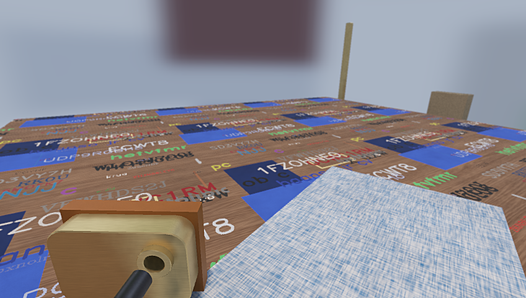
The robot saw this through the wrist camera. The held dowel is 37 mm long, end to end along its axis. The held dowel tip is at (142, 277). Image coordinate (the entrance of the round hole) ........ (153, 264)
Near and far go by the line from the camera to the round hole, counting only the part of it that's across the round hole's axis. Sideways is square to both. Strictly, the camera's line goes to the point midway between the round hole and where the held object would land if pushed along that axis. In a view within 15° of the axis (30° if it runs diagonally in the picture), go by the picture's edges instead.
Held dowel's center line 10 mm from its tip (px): (131, 293)
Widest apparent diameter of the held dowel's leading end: 19 px
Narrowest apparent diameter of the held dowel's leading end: 14 px
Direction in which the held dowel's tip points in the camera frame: [0.09, -0.32, 0.94]
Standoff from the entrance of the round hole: 0.013 m
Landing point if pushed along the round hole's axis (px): (152, 259)

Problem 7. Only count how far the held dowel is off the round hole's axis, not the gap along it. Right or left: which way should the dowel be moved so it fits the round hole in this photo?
right

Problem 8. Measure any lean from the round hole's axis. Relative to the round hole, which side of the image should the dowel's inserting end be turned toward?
Left

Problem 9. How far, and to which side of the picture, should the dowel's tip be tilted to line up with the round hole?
4.3° to the left

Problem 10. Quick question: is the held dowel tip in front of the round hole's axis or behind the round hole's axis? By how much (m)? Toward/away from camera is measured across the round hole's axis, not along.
In front, 0.004 m
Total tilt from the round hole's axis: 4.8°
